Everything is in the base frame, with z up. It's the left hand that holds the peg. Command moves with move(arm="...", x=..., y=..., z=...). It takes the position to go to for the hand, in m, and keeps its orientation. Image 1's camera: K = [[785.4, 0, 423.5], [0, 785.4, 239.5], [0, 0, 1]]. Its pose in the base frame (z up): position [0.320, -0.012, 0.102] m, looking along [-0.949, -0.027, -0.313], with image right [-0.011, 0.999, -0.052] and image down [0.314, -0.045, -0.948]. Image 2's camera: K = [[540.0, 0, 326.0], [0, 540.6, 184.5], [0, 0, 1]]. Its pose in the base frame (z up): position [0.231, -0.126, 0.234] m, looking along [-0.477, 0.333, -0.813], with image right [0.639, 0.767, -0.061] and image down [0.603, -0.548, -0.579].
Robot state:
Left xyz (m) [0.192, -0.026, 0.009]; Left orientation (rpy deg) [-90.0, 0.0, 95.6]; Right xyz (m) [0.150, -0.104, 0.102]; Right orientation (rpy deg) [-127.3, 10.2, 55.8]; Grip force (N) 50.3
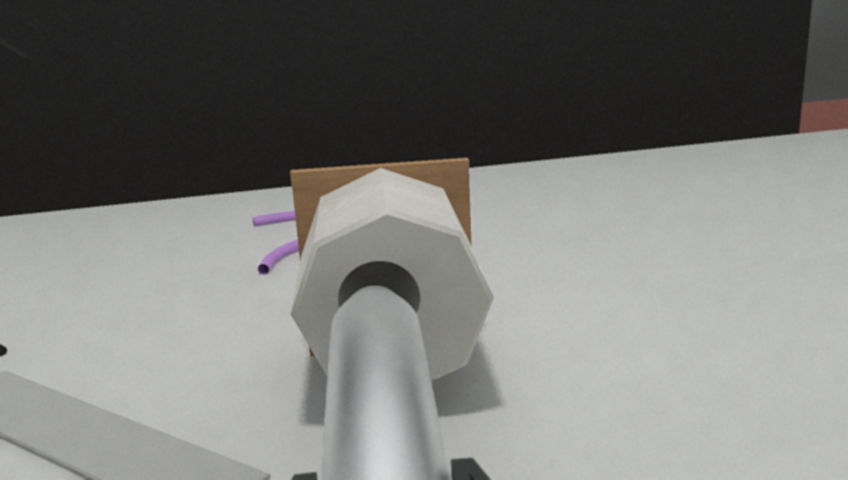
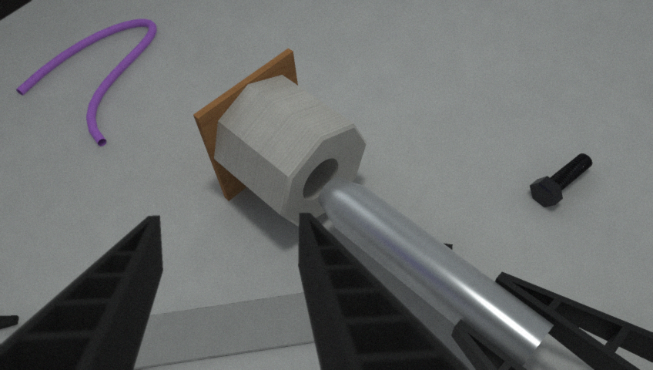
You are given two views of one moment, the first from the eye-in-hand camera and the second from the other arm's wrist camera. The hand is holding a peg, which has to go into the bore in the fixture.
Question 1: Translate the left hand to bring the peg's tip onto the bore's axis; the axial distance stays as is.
move(arm="left", x=0.192, y=-0.024, z=0.009)
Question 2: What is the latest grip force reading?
50.3 N
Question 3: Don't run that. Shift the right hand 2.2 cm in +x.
move(arm="right", x=0.172, y=-0.104, z=0.102)
